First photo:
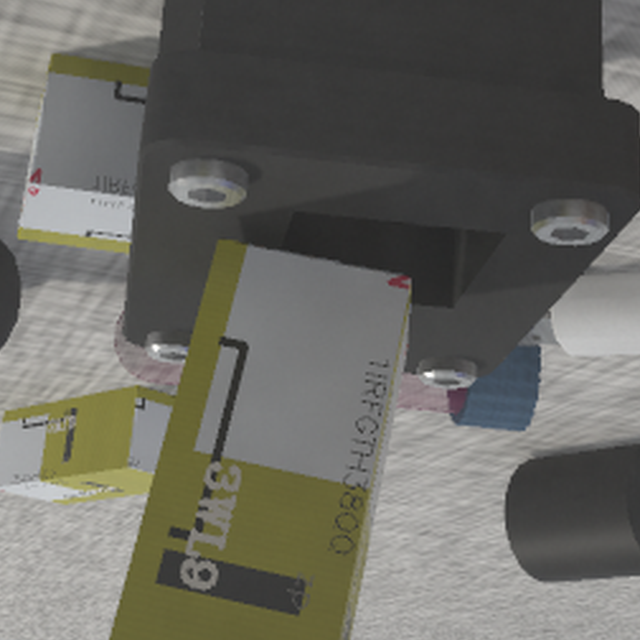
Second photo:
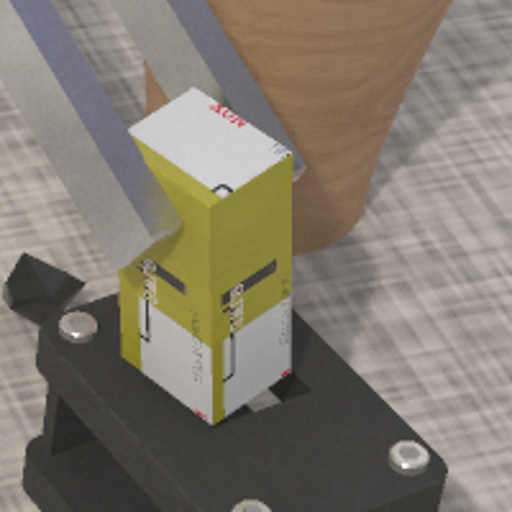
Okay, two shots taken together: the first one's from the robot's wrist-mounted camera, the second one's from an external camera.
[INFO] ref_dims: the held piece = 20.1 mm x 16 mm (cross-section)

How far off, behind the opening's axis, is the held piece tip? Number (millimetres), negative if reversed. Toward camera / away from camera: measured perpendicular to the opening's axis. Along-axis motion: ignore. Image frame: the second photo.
-4.2
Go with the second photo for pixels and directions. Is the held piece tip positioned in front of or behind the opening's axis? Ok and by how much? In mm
4.2 mm in front
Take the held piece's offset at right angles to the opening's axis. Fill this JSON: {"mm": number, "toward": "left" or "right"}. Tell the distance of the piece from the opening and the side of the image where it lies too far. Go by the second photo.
{"mm": 2.9, "toward": "left"}
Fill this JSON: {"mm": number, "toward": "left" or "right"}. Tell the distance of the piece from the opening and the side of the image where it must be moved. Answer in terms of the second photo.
{"mm": 2.9, "toward": "right"}
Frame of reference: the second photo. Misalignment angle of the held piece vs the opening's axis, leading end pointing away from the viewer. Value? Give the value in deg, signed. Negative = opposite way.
5.7
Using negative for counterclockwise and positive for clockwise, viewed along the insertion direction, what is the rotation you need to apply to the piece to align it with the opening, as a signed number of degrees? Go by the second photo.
+9.4°
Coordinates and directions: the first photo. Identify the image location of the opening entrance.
(379, 263)
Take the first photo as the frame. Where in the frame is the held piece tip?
(318, 297)
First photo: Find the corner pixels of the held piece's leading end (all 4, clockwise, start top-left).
(219, 236), (412, 275), (407, 351), (236, 315)
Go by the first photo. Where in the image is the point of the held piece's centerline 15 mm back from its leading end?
(277, 474)
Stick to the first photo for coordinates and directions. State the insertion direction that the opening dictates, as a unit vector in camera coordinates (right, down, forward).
[0.05, -0.86, 0.51]
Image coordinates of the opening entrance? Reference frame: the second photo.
(224, 365)
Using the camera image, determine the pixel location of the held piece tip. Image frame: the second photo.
(205, 365)
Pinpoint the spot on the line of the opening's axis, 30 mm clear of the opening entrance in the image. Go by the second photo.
(250, 213)
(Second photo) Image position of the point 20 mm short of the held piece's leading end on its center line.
(203, 271)
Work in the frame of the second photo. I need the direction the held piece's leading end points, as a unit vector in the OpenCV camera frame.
[0.12, 0.69, 0.71]
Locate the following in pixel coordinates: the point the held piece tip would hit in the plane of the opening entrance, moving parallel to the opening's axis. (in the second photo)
(203, 380)
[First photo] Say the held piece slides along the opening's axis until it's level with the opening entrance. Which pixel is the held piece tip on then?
(320, 262)
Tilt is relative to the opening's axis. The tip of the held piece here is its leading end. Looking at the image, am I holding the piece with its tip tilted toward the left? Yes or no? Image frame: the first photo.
No
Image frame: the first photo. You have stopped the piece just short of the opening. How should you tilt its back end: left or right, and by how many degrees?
Right, 8.9°
